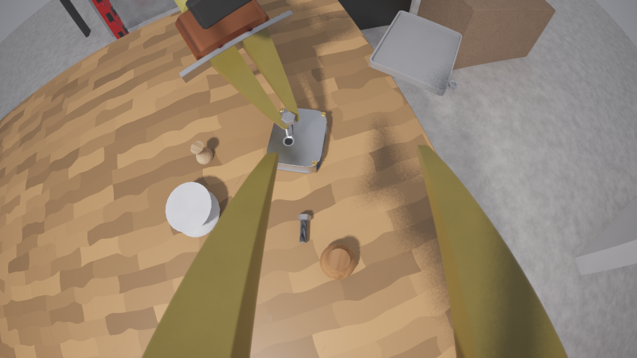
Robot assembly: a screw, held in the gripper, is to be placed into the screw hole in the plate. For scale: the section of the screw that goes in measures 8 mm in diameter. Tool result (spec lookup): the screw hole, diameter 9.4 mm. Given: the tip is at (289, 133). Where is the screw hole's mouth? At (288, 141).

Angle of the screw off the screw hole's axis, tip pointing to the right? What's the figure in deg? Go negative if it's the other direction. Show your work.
Tip at (289, 133)
20 mm back along its center line: (288, 122)
If it were straight, that would be at (287, 123)
The difference has a component of 1.6 px to the right
At about 1.03 px/mm, that's 1.6 / 1.03 = 1.6 mm
Its rear end leans asin(1.6 / 20) = 5° that way, so its tip points to the left
Final answer: -5
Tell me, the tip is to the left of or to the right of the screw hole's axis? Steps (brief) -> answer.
Tip at (289, 133), screw hole at (288, 141)
Gap along the axis ≈ 25.9 mm
Pushed straight in, it lands at (292, 145)
Its miss has a component of 2.7 px to the right
Scale that way ≈ 0.9 px/mm
Offset = 2.7 / 0.9 = 3.0 mm
Final answer: Right
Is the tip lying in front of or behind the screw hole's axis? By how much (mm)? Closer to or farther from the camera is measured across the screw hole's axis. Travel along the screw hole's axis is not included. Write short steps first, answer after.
Tip at (289, 133), screw hole at (288, 141)
Gap along the axis ≈ 25.9 mm
Pushed straight in, it lands at (292, 145)
Its miss has a component of 5.4 px toward the viewer
Scale that way ≈ 0.77 px/mm
Offset = 5.4 / 0.77 = 7.0 mm
Final answer: 7.0 mm in front
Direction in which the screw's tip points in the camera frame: [-0.04, 0.42, 0.91]
